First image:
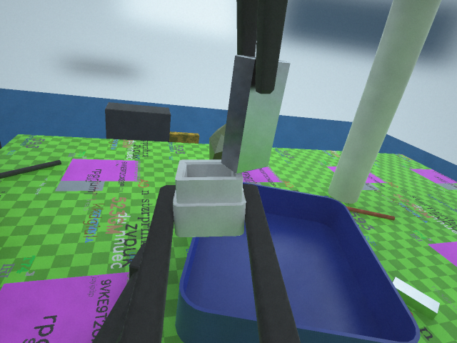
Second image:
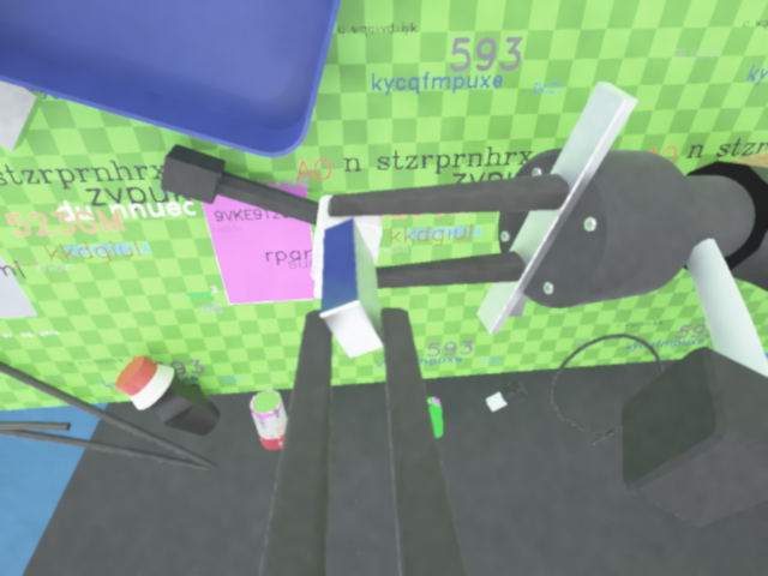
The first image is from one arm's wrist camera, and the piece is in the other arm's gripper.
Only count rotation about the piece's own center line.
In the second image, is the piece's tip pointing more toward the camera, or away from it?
away
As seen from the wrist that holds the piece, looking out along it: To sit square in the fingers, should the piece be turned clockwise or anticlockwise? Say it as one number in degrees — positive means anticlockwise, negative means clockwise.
-23
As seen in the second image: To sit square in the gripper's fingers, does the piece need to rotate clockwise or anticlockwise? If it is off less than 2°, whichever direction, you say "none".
clockwise
